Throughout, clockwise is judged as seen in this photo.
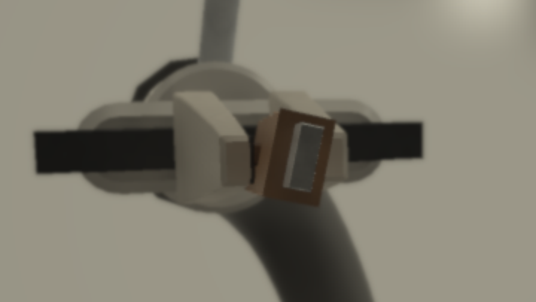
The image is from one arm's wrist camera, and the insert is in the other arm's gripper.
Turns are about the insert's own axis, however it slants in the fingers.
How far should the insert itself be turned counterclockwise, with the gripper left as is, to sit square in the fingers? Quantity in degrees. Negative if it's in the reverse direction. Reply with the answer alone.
+14.0
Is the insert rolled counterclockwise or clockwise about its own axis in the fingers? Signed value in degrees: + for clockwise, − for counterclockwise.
+14.0
